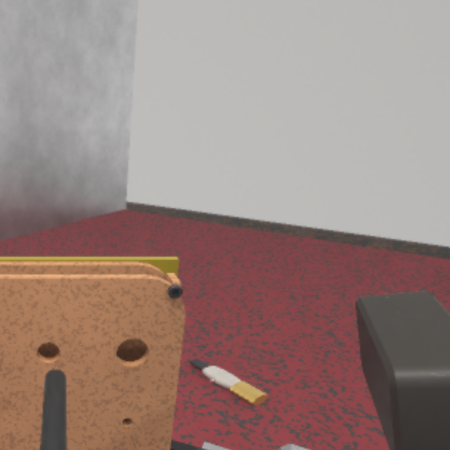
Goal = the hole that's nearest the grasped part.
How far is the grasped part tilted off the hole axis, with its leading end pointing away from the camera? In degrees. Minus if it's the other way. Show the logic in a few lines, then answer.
Leading end at (55, 378)
30 mm back along its center line: (53, 428)
If it were straight, that would be at (56, 428)
The difference has a component of 0.6 px further from the camera
At about 2.55 px/mm, that's 0.6 / 2.55 = 0.2 mm
Its rear end leans asin(0.2 / 30) = 0° that way
So: 0

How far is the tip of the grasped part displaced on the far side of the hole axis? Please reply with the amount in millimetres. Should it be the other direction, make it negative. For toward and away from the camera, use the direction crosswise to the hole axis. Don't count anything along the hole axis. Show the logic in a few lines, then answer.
Leading end at (55, 378), hole at (48, 352)
Gap along the axis ≈ 20.2 mm
Pushed straight in, it lands at (55, 353)
Its miss has a component of 0.2 px further from the camera
Scale that way ≈ 2.09 px/mm
Offset = 0.2 / 2.09 = 0.1 mm
So: 0.1

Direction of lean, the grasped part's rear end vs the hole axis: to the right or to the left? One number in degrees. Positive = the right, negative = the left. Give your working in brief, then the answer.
Leading end at (55, 378)
30 mm back along its center line: (53, 428)
If it were straight, that would be at (56, 428)
The difference has a component of 2.2 px to the left
At about 3.1 px/mm, that's 2.2 / 3.1 = 0.7 mm
Its rear end leans asin(0.7 / 30) = 1° that way, so its leading end points to the right
So: -1
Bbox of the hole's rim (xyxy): [37, 342, 59, 362]
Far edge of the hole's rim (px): (48, 362)
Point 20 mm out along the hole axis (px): (48, 377)
